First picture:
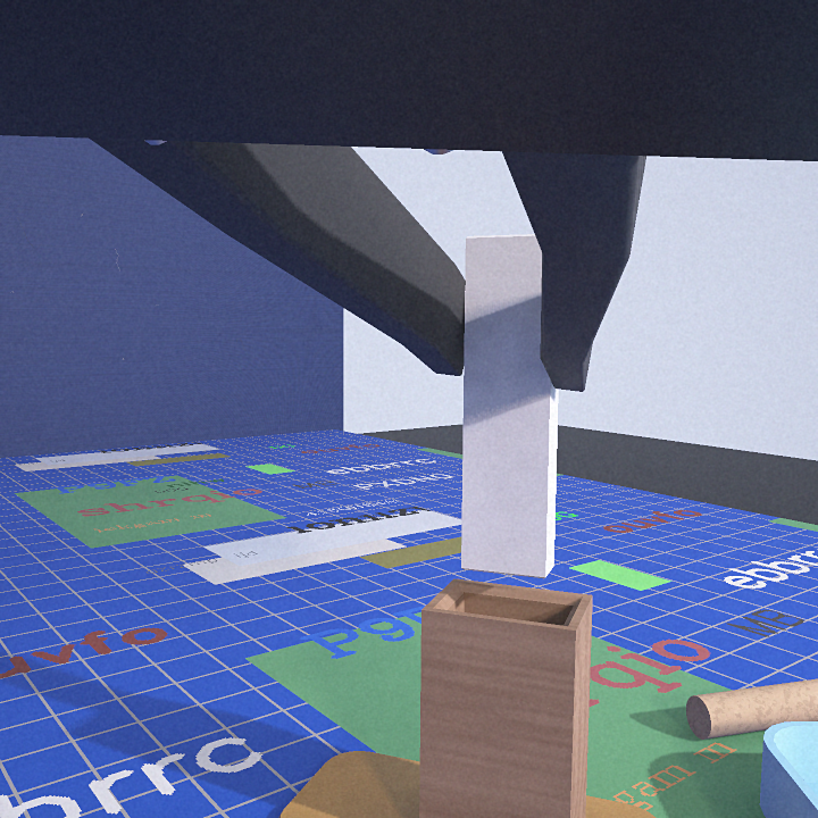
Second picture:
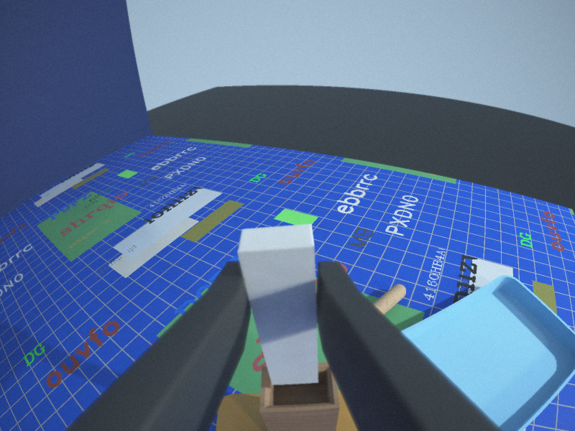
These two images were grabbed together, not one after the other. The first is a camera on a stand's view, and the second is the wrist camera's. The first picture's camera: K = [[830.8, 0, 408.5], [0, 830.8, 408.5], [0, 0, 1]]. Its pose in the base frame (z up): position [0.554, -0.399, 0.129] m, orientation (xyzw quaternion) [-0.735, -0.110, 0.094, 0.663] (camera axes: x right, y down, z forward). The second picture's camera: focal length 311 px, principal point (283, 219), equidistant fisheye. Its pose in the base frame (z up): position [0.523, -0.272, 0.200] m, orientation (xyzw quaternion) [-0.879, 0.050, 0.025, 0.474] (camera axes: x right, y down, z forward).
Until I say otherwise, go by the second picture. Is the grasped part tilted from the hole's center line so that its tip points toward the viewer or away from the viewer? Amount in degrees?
toward, 0.2 degrees
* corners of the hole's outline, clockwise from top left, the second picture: (269, 372), (326, 368), (329, 401), (268, 404)
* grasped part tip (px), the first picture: (507, 568)
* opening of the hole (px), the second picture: (298, 386)
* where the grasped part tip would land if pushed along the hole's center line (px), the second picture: (295, 381)
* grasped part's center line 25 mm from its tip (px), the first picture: (509, 467)
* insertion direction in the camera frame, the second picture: [0.09, 0.83, 0.55]
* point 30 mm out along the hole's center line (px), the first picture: (512, 480)
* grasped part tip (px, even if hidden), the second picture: (294, 374)
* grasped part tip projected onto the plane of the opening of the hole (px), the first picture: (507, 597)
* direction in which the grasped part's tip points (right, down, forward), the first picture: [-0.01, 0.99, 0.10]
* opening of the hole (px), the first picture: (509, 602)
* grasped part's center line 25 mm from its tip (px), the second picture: (290, 346)
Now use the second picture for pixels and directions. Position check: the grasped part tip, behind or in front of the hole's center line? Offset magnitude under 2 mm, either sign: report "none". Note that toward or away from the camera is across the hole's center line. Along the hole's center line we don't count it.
behind
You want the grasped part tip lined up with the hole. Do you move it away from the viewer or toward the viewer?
toward
